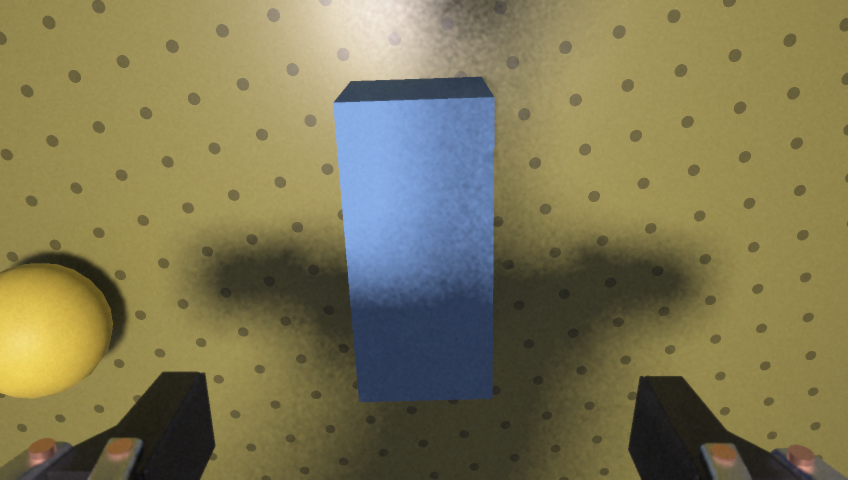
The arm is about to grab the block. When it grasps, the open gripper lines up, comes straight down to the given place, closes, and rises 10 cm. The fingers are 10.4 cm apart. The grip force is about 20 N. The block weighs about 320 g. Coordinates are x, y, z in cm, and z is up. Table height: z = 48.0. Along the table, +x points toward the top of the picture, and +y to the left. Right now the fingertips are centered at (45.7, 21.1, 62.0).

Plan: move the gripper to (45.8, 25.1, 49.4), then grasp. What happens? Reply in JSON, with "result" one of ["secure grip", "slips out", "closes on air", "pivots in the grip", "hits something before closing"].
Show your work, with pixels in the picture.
Open fingertips: (211, 227) and (452, 229)
Their height above the table: 1.4 cm
Way in: a finger hits the block at (458, 240).
Answer: {"result": "hits something before closing"}
